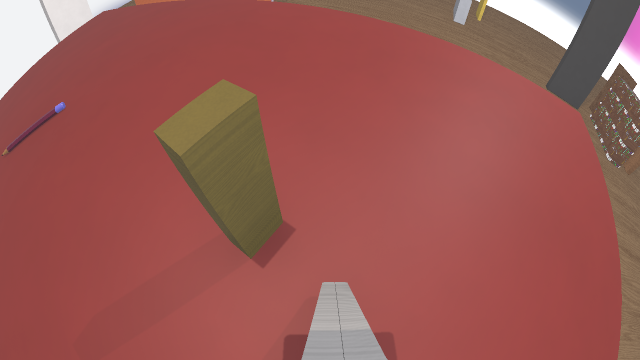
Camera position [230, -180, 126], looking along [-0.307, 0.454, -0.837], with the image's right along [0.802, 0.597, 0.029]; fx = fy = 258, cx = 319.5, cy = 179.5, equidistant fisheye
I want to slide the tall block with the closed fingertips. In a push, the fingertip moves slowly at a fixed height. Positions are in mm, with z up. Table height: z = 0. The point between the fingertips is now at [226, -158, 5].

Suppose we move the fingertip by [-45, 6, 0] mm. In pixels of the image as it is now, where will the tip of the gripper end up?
[269, 223]

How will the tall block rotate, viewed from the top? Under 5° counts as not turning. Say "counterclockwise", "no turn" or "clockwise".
counterclockwise

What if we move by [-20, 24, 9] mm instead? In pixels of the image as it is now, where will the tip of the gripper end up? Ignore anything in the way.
[330, 219]

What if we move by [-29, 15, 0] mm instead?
[305, 228]
